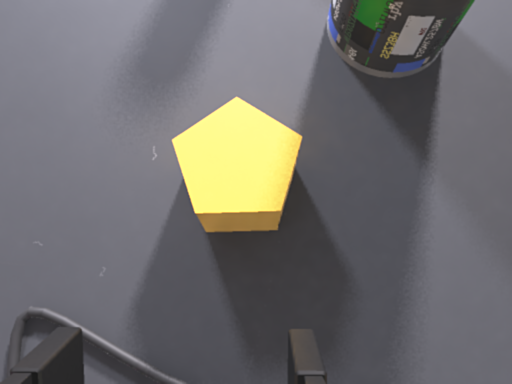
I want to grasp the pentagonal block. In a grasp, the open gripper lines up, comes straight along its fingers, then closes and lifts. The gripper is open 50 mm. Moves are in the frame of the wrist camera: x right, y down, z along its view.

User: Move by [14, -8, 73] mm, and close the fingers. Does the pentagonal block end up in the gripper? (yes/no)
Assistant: no

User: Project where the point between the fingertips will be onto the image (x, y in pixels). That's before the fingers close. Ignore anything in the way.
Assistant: [248, 271]
